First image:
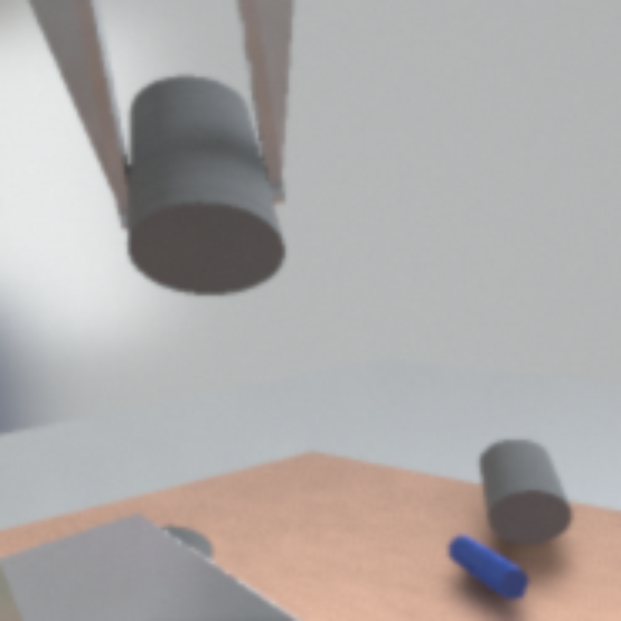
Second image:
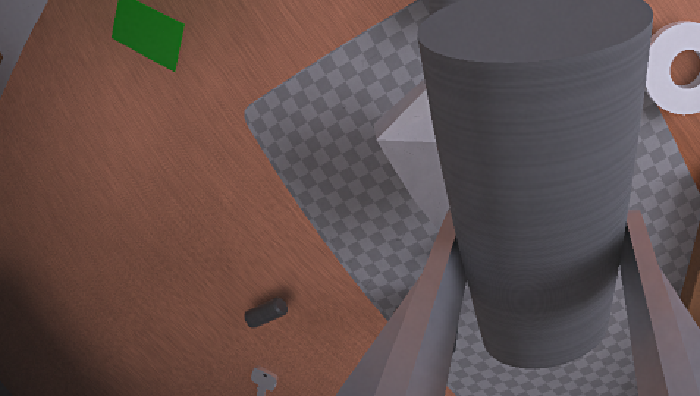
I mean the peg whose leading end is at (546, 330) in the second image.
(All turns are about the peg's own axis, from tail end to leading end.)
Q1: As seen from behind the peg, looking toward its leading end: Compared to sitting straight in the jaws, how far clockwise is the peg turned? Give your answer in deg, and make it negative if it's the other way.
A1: -15
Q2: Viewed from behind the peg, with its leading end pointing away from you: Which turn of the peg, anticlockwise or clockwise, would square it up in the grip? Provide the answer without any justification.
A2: Clockwise
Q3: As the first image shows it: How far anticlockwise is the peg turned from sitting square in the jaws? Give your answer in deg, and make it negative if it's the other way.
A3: -15
